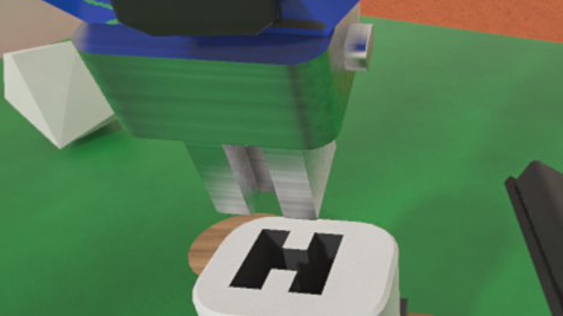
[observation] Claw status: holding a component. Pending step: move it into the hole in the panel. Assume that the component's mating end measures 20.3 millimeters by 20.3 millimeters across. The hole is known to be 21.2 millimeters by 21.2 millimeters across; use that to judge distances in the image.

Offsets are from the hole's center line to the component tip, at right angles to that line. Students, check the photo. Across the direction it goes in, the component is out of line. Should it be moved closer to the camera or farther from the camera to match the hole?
Closer
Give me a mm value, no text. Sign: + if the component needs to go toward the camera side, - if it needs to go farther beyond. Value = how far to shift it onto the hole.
1.9
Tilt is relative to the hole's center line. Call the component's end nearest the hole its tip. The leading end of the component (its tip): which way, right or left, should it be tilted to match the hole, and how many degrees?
Left, 4°
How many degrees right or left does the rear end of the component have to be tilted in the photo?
4° right.
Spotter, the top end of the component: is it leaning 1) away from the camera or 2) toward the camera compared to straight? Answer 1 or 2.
2
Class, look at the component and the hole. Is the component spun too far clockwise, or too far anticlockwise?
anticlockwise
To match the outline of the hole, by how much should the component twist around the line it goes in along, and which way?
Clockwise, 2°.
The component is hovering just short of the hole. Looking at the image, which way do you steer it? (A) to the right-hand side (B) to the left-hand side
B
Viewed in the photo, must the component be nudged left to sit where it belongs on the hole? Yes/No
Yes
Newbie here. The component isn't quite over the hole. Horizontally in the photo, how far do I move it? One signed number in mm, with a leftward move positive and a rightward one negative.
+1.5 mm
